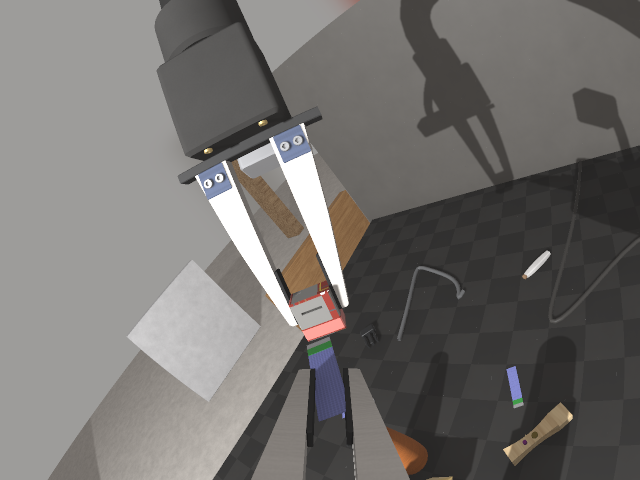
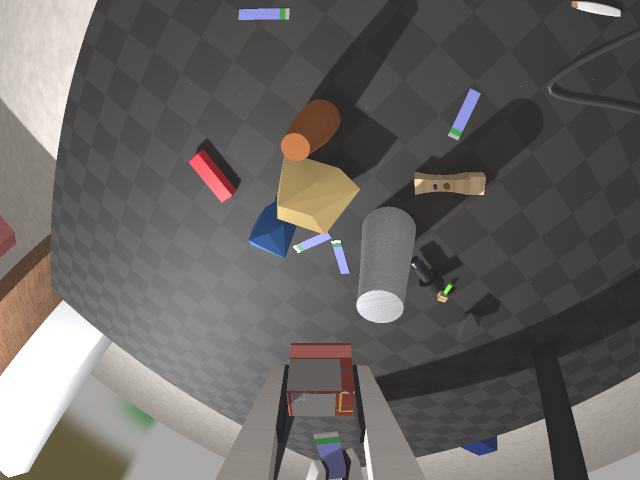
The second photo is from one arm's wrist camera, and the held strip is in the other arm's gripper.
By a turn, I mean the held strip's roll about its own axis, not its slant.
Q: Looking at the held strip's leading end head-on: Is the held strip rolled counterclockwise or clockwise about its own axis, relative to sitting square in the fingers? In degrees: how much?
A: clockwise, 21.0°
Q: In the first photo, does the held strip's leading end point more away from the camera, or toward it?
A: away
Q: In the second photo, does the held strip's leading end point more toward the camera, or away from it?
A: toward
